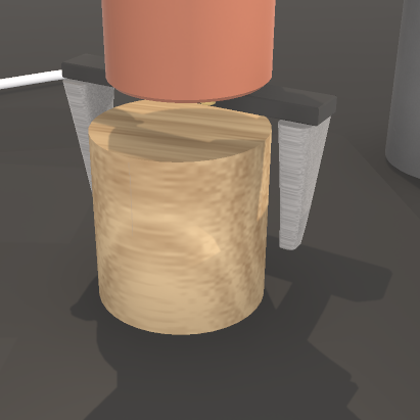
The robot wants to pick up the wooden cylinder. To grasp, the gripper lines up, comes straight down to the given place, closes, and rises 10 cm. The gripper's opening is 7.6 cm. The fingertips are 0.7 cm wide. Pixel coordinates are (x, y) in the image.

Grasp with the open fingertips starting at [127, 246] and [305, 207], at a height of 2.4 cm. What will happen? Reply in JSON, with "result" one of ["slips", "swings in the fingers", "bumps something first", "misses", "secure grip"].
{"result": "bumps something first"}
